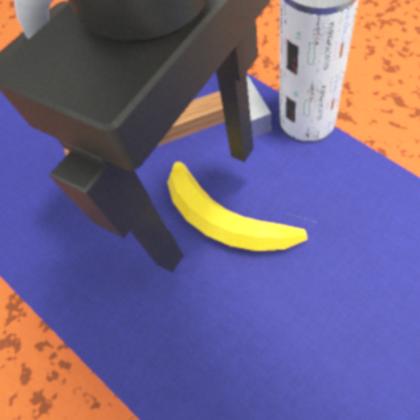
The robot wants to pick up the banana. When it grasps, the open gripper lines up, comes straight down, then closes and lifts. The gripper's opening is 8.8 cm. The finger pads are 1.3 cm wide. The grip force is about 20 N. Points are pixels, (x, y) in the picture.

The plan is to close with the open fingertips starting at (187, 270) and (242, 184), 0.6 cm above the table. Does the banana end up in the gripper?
Yes
